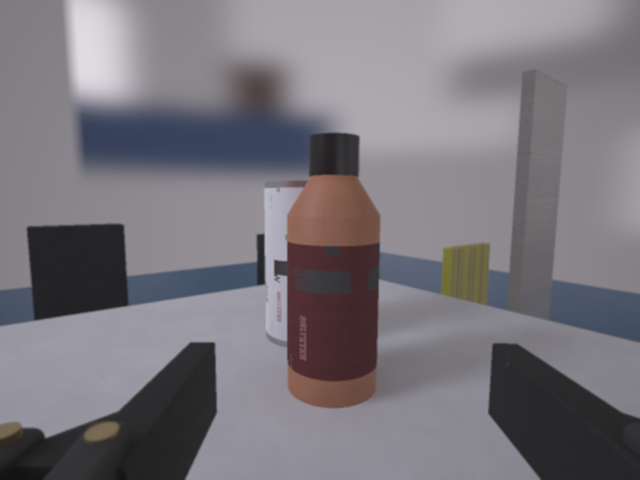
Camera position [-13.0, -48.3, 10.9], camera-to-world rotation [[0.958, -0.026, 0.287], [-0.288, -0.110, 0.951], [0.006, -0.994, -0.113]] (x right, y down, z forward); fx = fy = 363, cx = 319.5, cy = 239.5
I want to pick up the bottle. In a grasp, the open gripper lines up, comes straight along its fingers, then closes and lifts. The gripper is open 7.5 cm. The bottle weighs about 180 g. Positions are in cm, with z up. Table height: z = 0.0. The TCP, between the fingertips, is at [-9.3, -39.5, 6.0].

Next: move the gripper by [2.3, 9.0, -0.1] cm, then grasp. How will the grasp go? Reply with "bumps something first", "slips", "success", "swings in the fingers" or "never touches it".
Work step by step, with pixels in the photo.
Open fingertips: [259, 293] and [401, 294]
Their height above the table: 6.0 cm
Way in: clear.
The fingers overlap it by 0.8 cm from their tips.
They meet a corner or a slope.
That's too steep for friction to hold.
Answer: slips
